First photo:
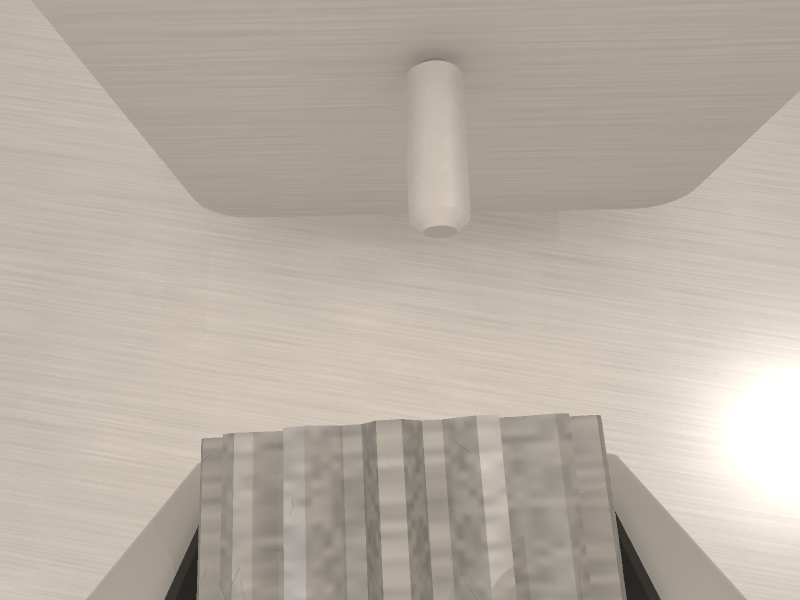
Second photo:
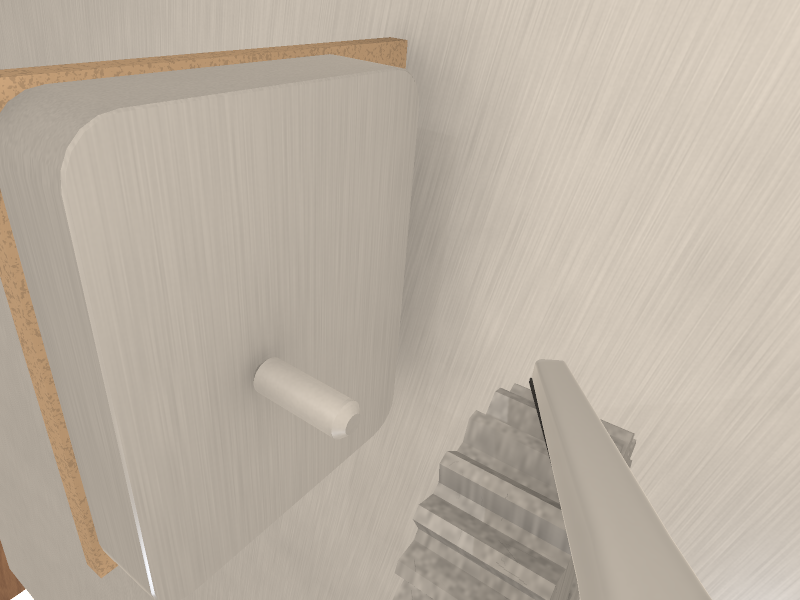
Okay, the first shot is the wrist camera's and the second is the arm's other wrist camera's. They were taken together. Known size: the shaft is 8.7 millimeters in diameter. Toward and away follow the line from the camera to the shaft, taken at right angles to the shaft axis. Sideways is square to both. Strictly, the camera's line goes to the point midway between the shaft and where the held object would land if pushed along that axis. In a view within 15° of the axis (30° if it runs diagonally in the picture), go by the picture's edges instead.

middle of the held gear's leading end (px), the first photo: x=402, y=431
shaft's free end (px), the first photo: x=440, y=231
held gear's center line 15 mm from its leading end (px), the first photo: x=409, y=554
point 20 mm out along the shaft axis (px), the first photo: x=445, y=374
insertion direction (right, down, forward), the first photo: [-0.02, -0.96, 0.26]
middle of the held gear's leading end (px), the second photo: x=467, y=506
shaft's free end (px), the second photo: x=353, y=424
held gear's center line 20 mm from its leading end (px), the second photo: x=568, y=563
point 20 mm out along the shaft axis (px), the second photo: x=435, y=472
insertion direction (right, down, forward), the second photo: [-0.81, -0.35, 0.48]
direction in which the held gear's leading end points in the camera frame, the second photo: [-0.81, -0.31, 0.49]
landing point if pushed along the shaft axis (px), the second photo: x=357, y=440
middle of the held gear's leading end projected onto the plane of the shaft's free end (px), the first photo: x=398, y=237
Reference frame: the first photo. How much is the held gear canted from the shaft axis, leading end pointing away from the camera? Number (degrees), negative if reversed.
0
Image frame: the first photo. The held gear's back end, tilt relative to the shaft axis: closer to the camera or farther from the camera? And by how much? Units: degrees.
0 deg
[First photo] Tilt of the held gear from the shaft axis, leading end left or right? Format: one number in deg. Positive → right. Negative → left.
-2
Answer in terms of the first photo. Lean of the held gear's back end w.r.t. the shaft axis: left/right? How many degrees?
right, 2 deg
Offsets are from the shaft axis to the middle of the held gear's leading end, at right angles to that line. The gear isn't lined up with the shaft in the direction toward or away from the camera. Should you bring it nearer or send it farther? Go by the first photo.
Nearer
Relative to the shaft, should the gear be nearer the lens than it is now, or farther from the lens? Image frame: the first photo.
Nearer
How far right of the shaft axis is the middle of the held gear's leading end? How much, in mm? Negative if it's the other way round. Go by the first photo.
-5.8
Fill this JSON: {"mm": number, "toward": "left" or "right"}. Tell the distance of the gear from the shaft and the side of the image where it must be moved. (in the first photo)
{"mm": 5.8, "toward": "right"}
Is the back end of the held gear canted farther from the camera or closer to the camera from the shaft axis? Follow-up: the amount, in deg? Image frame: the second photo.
closer, 1 deg
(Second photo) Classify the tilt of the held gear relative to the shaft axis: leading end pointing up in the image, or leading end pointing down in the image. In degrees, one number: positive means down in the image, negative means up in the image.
1
